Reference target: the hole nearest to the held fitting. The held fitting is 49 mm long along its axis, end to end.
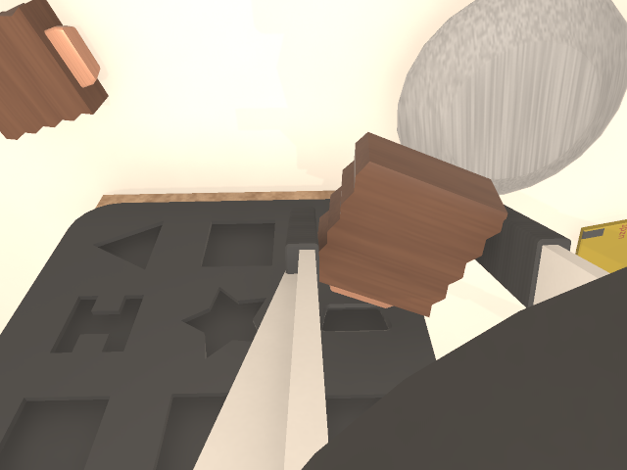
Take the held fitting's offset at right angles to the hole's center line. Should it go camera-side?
Yes.
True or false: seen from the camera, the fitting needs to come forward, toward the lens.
True
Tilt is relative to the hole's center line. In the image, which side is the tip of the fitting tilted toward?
Left
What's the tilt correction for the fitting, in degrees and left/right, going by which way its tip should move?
20.1° right
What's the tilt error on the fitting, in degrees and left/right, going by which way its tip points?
20.1° left
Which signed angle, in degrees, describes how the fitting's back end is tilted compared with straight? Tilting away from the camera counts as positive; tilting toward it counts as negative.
+4.9°
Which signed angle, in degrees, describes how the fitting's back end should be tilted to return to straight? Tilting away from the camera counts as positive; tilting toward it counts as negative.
-4.9°
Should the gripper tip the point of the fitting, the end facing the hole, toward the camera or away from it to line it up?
Away from it
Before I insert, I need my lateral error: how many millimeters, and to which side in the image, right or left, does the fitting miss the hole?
0.7 mm, right
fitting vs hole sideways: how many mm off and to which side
0.7 mm, right
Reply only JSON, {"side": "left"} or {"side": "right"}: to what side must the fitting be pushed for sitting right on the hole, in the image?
{"side": "left"}
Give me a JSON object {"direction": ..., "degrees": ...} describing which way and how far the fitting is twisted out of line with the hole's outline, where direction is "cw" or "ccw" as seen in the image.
{"direction": "cw", "degrees": 6.3}
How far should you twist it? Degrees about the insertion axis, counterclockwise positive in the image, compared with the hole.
+6.3
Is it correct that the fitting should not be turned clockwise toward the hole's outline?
Yes
